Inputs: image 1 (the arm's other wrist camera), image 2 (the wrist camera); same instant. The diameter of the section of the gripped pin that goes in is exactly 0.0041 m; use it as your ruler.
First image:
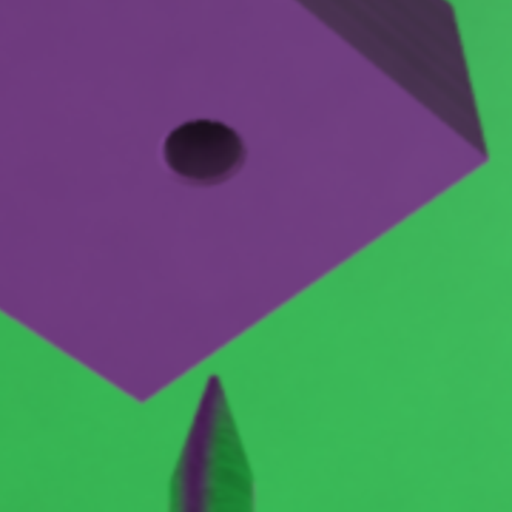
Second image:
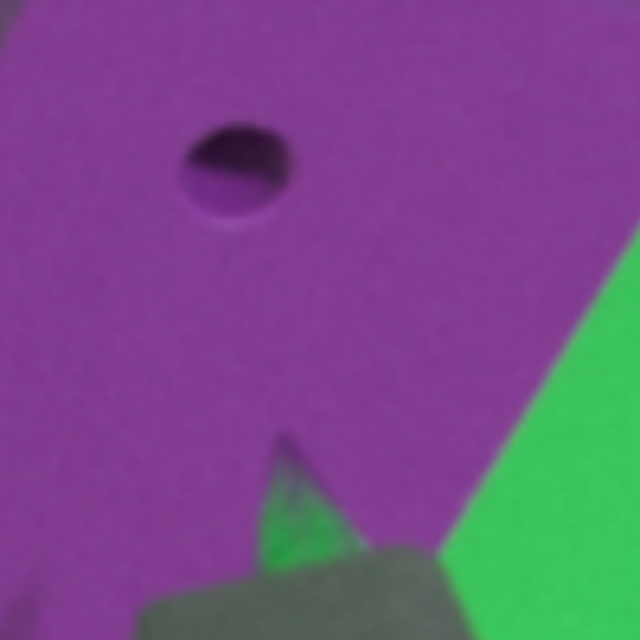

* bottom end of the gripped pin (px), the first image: (214, 378)
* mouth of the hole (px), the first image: (202, 153)
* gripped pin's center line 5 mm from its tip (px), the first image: (212, 464)
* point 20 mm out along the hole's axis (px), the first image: (212, 448)
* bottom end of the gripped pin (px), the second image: (283, 437)
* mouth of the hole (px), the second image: (237, 176)
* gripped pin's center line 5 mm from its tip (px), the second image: (303, 539)
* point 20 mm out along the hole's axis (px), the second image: (303, 516)
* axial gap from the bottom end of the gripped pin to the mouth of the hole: 16.1 mm
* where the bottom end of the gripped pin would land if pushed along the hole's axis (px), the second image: (232, 173)
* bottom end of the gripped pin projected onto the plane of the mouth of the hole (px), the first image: (205, 151)
